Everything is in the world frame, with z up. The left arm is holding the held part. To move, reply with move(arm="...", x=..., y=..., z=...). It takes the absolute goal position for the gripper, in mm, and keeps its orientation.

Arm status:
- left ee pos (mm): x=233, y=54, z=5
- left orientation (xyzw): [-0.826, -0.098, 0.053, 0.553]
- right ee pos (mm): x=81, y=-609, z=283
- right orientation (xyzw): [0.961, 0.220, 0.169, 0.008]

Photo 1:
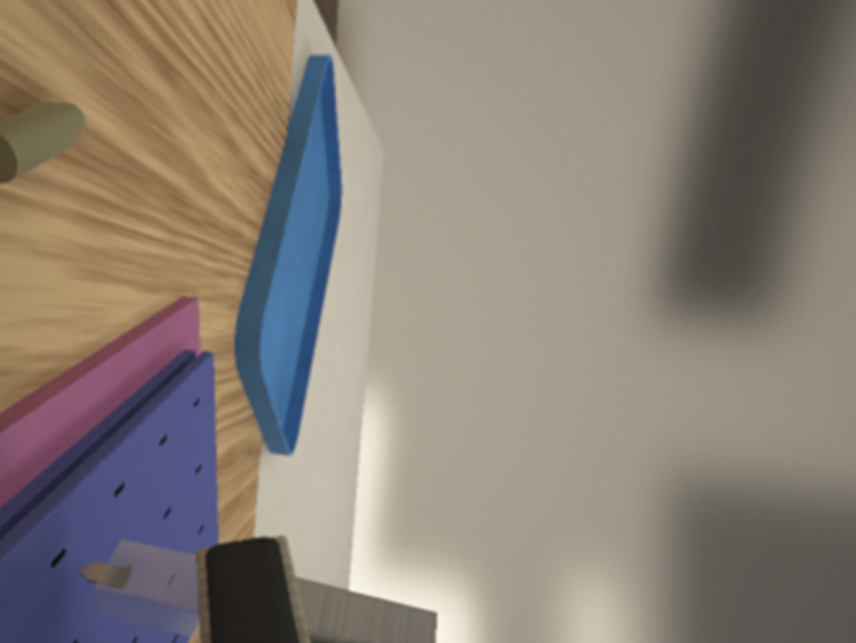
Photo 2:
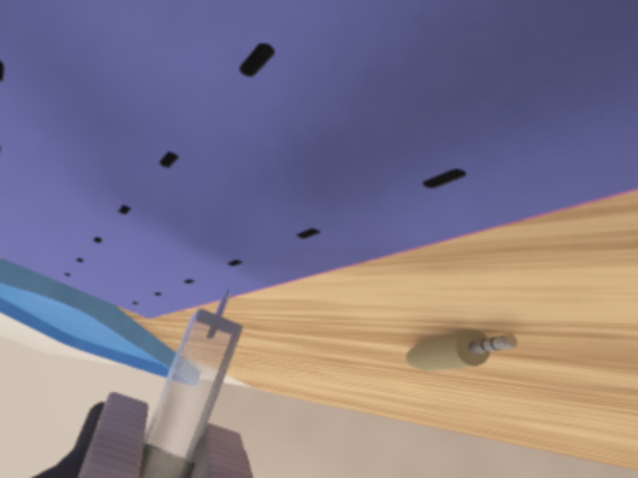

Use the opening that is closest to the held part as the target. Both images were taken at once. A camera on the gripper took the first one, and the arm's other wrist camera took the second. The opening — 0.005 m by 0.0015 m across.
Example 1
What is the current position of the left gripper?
x=233, y=54, z=5
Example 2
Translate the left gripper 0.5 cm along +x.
move(arm="left", x=238, y=54, z=5)
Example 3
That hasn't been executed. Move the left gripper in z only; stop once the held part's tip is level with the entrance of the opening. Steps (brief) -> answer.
Now at x=233, y=54, z=5
Move by x=0, y=0, z=-6
x: 233 + 0 = 233
y: 54 + 0 = 54
z: 5 - 6 = -1
Answer: move(arm="left", x=233, y=54, z=-1)
